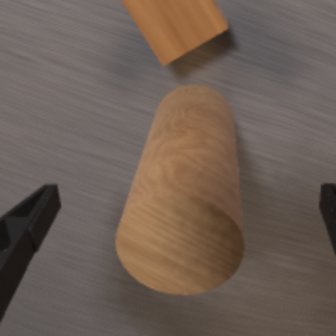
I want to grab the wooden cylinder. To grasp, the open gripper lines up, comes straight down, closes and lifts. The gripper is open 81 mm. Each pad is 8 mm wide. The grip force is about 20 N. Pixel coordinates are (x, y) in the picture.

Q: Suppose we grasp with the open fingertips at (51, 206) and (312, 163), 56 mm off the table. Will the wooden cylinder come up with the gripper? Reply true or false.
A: true
